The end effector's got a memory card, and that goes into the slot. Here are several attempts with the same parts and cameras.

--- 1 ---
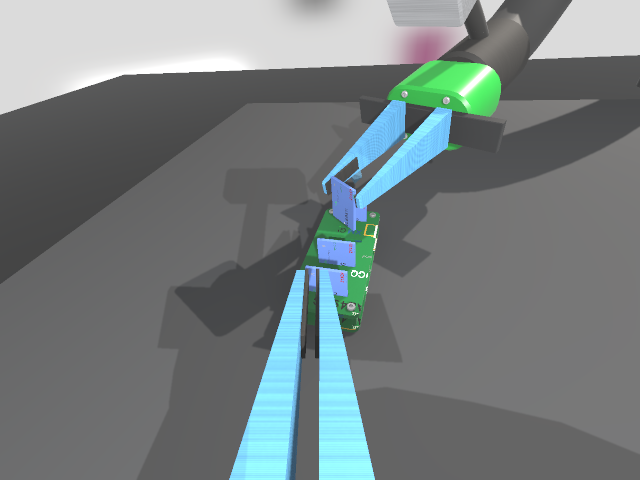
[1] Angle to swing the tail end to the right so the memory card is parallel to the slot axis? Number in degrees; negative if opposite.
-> 0

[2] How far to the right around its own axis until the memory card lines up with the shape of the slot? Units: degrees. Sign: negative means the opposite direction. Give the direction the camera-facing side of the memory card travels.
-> 41

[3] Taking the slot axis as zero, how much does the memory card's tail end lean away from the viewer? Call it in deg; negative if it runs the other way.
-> -1
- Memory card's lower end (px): (344, 222)
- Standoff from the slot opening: 10.9 mm

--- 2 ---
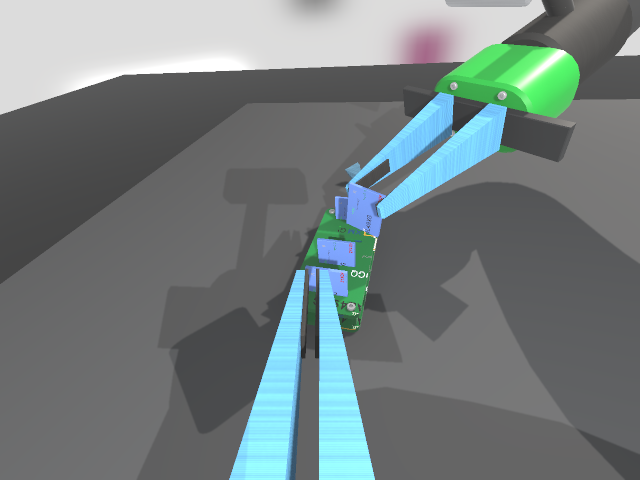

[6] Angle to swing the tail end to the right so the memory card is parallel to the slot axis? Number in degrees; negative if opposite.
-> -4

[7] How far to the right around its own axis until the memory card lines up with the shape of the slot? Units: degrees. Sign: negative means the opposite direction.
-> 22

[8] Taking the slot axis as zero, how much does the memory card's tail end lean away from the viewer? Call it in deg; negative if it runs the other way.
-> -4
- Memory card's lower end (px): (362, 229)
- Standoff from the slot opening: 14.6 mm

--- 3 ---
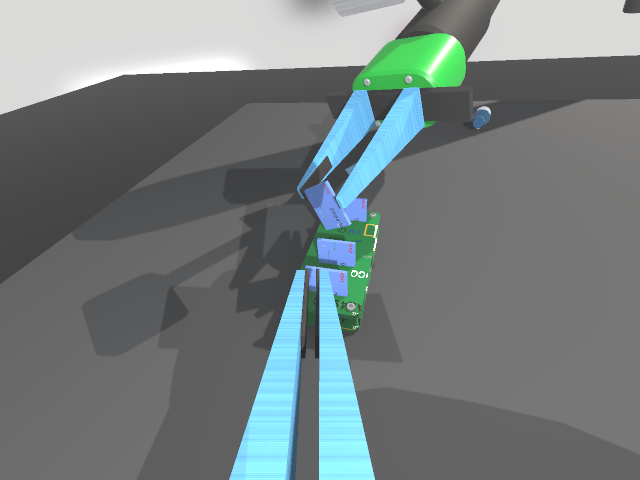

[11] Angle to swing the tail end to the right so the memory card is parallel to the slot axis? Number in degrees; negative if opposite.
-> 26

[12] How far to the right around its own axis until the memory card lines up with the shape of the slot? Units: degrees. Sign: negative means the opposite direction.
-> 24

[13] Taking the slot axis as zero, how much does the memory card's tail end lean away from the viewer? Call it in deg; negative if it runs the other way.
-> 20
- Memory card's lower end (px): (338, 227)
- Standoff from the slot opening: 15.1 mm

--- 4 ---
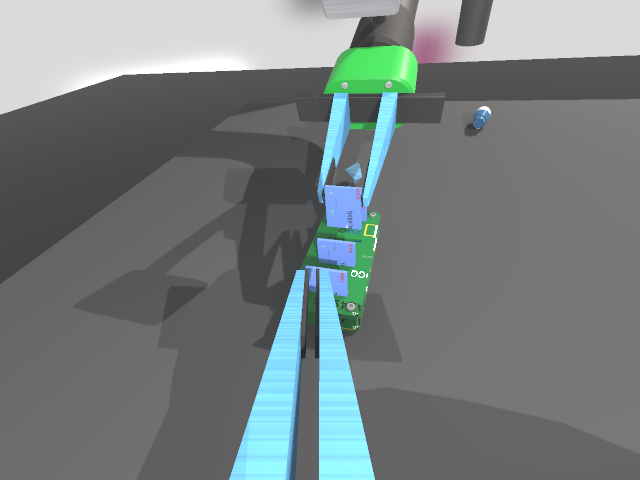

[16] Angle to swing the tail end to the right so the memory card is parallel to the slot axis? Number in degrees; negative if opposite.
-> 0

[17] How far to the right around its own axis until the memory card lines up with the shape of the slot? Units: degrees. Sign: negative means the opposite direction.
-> 0

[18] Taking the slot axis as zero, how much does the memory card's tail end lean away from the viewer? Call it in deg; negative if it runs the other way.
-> 0
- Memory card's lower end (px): (344, 227)
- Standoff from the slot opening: 11.0 mm

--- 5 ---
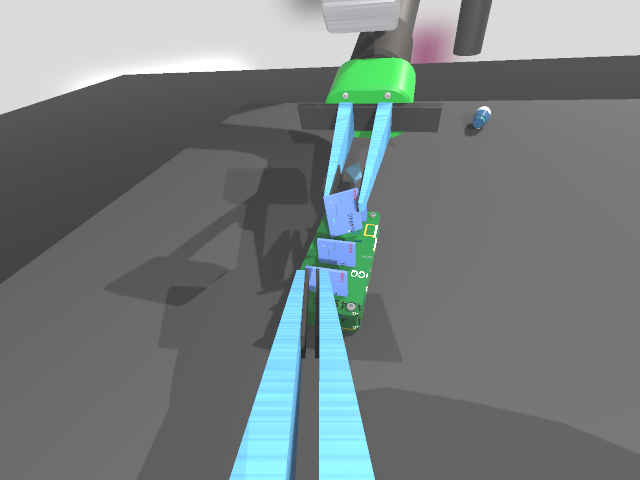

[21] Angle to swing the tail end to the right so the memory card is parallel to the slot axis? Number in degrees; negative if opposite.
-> 6

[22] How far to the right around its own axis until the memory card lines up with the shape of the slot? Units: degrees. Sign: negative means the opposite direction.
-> -30

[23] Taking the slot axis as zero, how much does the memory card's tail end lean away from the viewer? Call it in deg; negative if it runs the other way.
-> 5
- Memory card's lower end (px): (346, 232)
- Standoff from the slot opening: 3.8 mm
